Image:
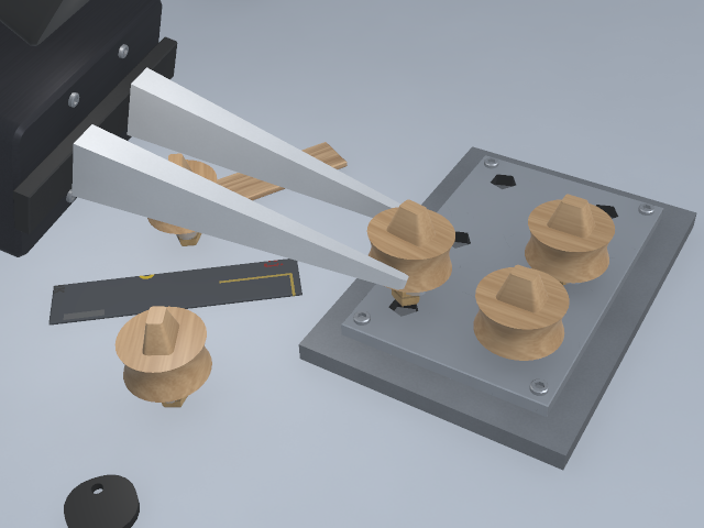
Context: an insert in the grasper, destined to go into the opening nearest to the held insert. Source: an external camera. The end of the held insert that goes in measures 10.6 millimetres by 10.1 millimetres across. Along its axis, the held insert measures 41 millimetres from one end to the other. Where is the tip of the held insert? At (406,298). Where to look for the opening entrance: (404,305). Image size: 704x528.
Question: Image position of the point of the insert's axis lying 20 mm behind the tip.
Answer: (409,255)
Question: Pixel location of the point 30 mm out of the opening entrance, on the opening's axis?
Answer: (404,242)
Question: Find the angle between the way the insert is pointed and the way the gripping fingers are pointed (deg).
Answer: 77
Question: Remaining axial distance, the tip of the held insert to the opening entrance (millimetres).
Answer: 2.2 mm
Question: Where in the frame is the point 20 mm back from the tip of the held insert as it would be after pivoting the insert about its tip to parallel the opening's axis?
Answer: (406,256)
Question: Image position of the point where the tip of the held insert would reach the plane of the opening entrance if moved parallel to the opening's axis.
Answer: (406,302)
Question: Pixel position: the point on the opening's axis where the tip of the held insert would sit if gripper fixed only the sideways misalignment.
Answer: (404,301)
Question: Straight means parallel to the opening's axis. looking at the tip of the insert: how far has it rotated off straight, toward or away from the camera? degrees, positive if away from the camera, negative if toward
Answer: -2°
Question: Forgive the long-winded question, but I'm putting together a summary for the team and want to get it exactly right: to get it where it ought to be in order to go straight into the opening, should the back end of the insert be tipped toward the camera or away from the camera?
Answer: Toward
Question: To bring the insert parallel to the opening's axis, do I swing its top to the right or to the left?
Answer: left
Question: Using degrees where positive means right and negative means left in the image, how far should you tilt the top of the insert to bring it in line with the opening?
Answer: -3°
